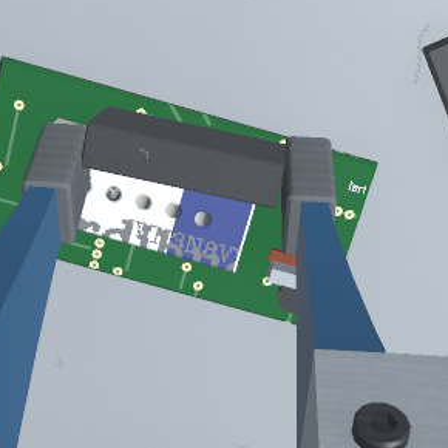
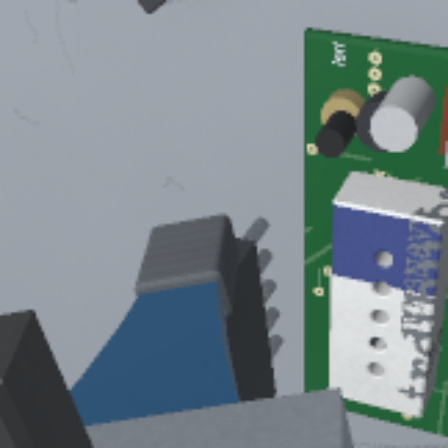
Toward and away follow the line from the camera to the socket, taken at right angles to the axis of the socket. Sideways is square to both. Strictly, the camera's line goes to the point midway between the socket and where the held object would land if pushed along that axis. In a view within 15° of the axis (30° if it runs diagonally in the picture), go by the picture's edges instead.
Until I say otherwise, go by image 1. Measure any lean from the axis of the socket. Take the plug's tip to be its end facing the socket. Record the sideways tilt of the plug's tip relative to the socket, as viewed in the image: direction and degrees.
Right, 2°
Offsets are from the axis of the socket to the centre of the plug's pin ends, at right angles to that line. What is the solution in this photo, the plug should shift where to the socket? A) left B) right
A
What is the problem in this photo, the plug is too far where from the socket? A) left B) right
B
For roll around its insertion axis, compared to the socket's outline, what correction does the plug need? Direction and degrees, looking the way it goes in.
Clockwise 4°
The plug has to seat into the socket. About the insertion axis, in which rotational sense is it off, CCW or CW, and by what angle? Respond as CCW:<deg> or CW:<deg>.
CCW:4
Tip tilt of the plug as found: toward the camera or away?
As found, the tip is tilted 2° away from the camera.
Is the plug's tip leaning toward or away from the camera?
It's leaning away from the camera.
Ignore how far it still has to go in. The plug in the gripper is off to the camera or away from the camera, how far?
To the camera, 15.4 mm.
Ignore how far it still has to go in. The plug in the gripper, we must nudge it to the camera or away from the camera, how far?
Away from the camera, 15.4 mm.
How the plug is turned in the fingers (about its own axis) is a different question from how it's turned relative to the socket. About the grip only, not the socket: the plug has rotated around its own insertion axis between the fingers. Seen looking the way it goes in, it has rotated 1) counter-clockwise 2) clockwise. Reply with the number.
2
